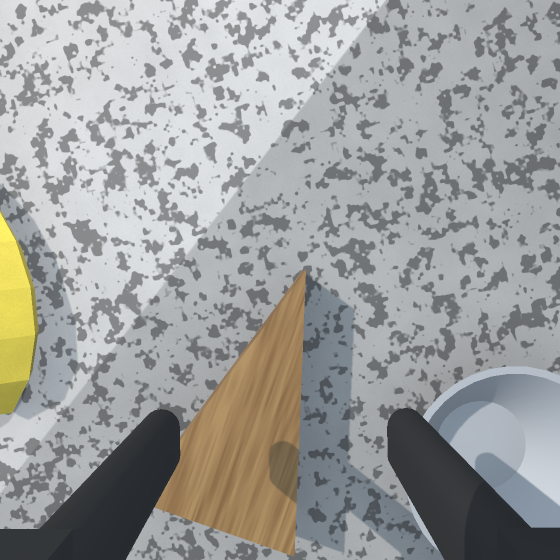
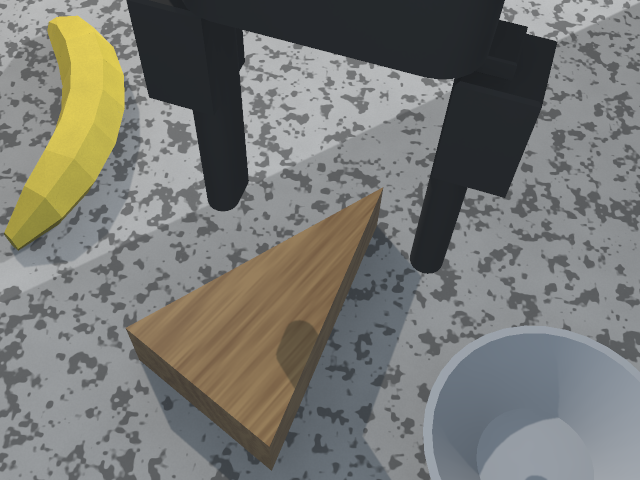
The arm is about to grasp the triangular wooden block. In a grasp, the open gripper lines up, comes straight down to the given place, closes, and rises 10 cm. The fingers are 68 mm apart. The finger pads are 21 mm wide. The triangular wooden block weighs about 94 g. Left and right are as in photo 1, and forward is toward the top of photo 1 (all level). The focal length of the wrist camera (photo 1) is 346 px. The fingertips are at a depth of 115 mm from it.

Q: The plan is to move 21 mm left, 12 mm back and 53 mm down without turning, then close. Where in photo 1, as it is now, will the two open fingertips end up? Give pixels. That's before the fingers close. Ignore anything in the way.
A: (169, 410) and (309, 410)

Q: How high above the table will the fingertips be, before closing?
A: 23 mm

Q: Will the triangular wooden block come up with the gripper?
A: Yes.

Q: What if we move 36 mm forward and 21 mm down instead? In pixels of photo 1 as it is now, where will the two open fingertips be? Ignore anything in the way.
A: (196, 321) and (370, 320)

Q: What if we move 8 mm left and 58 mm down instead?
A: (198, 384) and (334, 383)
